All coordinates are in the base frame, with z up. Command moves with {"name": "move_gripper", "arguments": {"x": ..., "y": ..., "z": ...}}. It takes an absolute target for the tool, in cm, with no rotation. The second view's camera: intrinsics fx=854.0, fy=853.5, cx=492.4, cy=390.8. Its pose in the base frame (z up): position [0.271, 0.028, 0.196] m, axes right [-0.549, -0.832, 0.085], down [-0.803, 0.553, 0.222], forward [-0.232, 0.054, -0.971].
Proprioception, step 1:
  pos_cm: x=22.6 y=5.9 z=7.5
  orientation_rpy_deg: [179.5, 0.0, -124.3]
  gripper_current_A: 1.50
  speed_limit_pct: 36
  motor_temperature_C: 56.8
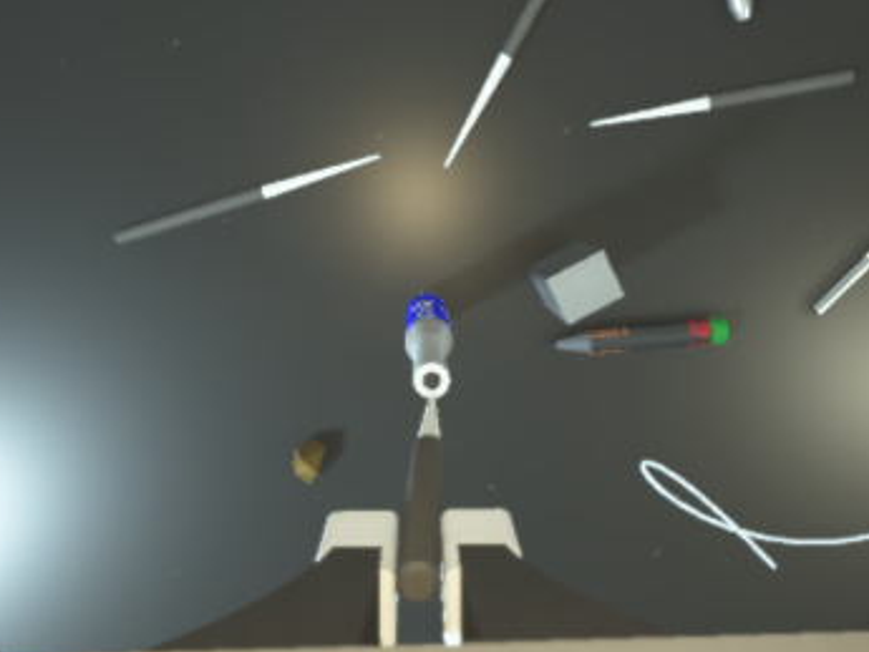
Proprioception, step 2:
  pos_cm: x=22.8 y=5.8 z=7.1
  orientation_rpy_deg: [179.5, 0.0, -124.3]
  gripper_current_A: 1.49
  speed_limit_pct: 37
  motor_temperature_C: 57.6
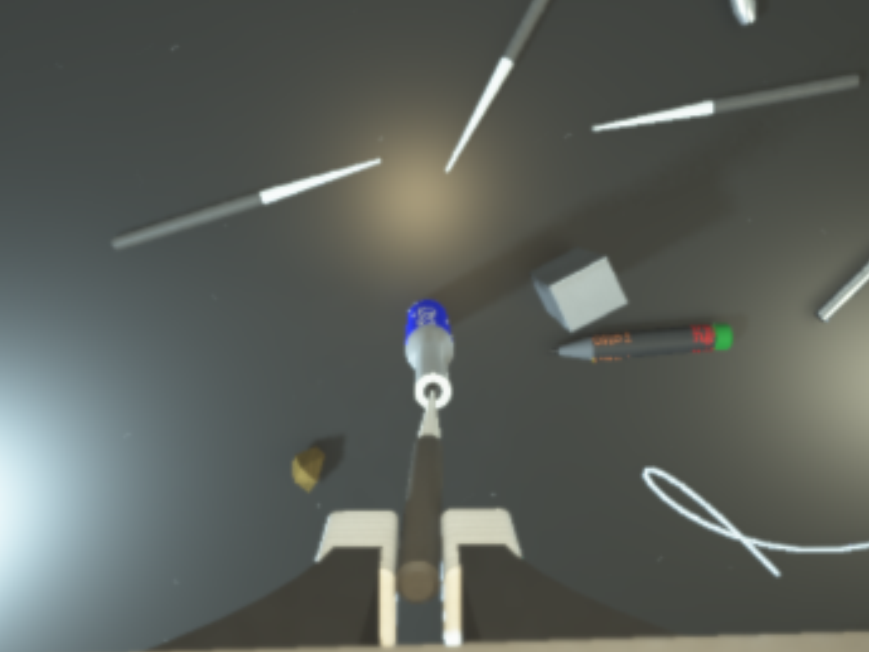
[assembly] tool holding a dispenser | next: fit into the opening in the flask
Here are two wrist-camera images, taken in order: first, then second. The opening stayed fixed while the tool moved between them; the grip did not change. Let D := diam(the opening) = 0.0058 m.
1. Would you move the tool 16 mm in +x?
{"name": "move_gripper", "arguments": {"x": 24.4, "y": 5.8, "z": 7.1}}
